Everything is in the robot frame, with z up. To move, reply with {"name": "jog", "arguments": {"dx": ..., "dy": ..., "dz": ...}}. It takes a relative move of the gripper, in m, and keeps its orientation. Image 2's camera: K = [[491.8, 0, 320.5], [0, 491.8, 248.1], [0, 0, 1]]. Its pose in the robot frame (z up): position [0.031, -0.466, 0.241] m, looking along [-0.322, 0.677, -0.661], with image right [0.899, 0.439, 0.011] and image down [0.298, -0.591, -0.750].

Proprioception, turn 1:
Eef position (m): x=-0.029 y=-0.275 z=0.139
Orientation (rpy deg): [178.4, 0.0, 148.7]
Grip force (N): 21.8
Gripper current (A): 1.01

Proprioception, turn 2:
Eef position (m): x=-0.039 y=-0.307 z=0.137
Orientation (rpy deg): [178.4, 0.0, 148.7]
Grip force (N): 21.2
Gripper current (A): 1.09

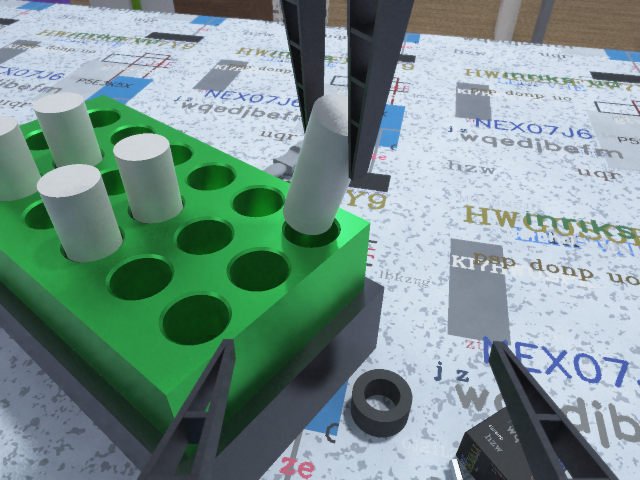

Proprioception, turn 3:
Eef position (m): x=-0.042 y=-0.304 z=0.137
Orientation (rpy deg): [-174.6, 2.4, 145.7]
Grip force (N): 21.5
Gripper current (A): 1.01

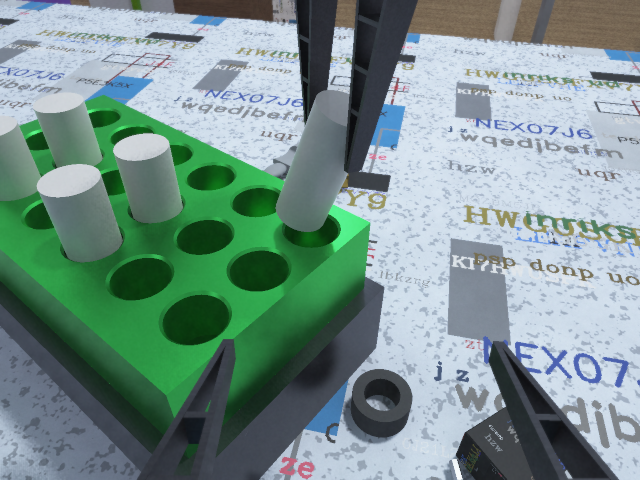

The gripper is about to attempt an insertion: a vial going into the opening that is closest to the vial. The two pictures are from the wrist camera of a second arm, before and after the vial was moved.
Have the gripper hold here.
{"name": "jog", "arguments": {"dx": 0.000, "dy": 0.000, "dz": 0.000}}
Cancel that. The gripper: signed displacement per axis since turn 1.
x=-0.013 y=-0.029 z=-0.002
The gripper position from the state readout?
x=-0.042 y=-0.304 z=0.137
